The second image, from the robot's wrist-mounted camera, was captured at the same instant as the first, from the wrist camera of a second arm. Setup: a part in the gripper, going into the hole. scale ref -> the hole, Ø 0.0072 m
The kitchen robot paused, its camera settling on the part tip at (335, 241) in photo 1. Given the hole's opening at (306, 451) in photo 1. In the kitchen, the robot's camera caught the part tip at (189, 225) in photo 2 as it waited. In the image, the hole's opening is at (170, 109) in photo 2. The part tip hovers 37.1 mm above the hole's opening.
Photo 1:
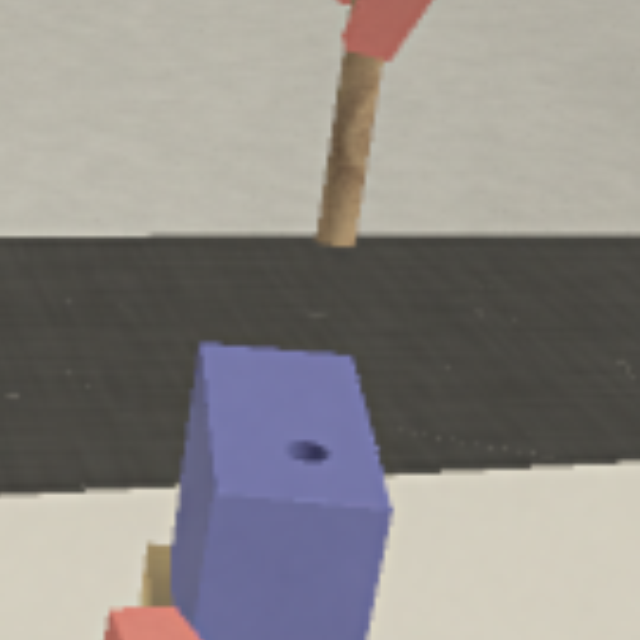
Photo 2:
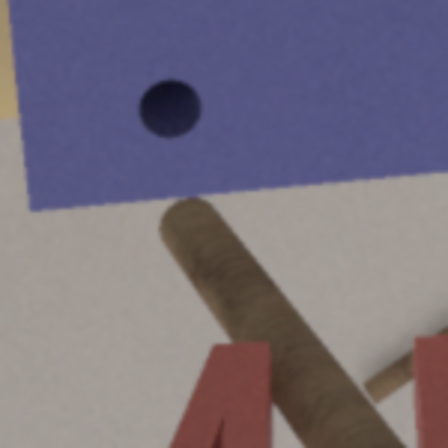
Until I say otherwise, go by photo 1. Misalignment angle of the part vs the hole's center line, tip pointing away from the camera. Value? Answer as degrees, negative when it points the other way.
-8

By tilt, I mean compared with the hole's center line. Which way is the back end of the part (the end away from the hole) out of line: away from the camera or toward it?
Away from the camera

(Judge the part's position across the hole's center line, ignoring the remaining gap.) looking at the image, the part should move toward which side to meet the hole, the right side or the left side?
the right side

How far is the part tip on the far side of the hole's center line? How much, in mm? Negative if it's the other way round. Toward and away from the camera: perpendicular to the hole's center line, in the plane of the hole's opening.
-2.9

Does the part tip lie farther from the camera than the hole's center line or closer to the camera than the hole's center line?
closer

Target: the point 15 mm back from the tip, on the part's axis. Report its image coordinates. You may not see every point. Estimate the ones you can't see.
(350, 142)

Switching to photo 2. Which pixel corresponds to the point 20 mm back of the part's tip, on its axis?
(258, 318)

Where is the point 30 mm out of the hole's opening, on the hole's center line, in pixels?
(208, 209)

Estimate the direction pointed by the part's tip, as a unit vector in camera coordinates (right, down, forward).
[-0.45, -0.36, 0.82]

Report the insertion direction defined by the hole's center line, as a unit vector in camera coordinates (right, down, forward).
[-0.31, -0.37, 0.88]

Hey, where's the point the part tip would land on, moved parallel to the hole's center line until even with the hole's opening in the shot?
(145, 98)

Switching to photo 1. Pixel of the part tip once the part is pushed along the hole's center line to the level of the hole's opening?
(298, 458)
